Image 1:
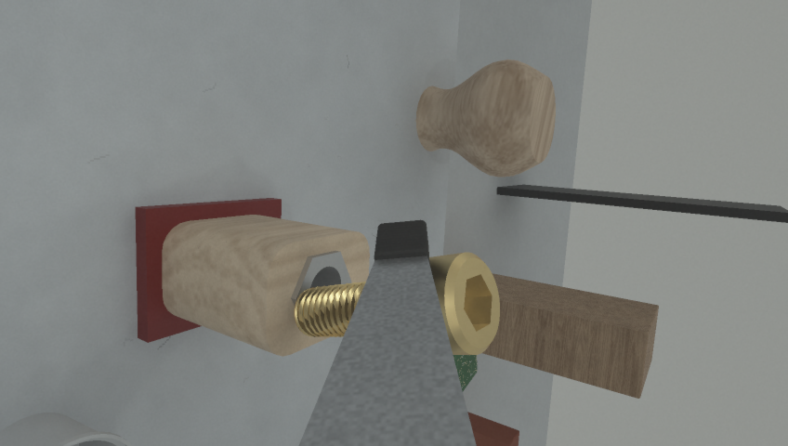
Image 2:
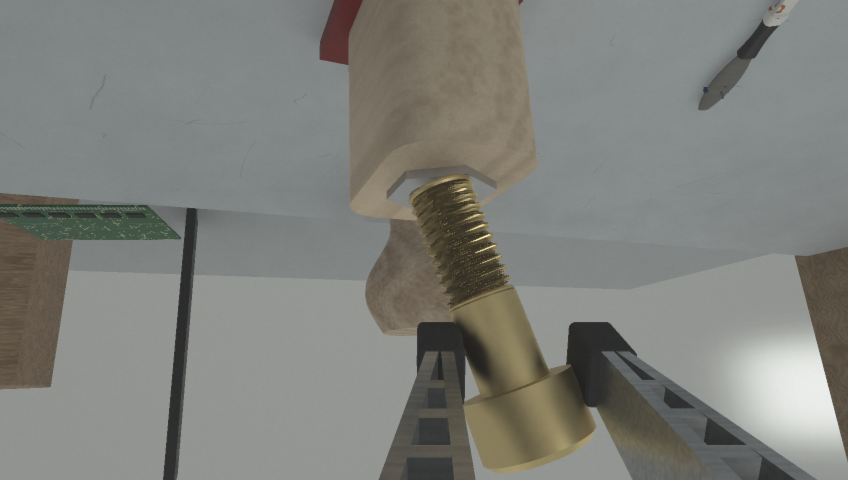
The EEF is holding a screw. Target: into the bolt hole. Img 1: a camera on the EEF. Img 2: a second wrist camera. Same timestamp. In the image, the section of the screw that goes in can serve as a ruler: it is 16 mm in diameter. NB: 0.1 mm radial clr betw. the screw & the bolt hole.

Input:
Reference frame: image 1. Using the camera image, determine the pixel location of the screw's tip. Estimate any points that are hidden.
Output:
[312, 312]
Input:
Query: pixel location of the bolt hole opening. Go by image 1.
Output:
[325, 290]
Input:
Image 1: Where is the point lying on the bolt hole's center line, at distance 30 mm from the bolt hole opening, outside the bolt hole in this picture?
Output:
[400, 309]
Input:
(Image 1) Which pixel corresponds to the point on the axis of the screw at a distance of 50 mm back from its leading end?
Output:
[440, 304]
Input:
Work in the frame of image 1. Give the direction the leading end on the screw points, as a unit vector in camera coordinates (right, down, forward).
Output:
[-0.76, 0.16, 0.62]
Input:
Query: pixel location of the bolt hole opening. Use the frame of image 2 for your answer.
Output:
[441, 194]
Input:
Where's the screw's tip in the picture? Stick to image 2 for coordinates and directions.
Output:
[438, 188]
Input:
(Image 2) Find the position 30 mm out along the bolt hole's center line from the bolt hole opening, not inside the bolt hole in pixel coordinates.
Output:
[448, 312]
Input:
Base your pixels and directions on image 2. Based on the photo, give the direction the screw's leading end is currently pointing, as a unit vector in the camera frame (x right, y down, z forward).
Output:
[-0.34, -0.91, 0.24]
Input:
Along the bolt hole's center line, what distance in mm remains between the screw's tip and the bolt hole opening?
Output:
2 mm
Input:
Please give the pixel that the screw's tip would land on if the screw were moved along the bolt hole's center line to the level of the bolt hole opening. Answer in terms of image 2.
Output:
[438, 179]
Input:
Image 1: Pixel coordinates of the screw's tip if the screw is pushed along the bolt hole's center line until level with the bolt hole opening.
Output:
[306, 310]
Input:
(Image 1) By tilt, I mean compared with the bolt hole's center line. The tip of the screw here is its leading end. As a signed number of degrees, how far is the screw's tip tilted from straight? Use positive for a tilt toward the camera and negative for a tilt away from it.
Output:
-11°
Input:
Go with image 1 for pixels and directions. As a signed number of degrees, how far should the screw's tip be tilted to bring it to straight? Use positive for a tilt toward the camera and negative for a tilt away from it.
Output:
+11°
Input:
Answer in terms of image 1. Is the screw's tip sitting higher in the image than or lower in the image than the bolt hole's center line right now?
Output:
lower
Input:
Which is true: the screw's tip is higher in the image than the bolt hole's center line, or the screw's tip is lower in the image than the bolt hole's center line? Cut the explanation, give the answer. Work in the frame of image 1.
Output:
lower
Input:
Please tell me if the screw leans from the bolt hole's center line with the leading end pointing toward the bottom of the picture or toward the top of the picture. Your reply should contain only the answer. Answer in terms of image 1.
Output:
down
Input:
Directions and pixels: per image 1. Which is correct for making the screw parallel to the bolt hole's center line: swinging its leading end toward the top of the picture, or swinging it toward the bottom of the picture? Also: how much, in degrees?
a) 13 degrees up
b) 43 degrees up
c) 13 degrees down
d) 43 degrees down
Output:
a
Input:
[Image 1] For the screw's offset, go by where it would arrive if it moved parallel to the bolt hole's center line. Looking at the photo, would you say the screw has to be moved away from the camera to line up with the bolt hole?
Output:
Yes
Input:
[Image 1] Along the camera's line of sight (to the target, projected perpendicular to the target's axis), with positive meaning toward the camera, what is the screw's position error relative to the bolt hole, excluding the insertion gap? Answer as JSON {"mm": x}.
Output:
{"mm": 6}
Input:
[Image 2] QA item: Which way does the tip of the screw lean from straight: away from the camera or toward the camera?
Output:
The tip leans 3° toward the camera.
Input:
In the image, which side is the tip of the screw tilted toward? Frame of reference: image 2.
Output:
Left
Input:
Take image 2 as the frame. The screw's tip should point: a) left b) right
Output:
b
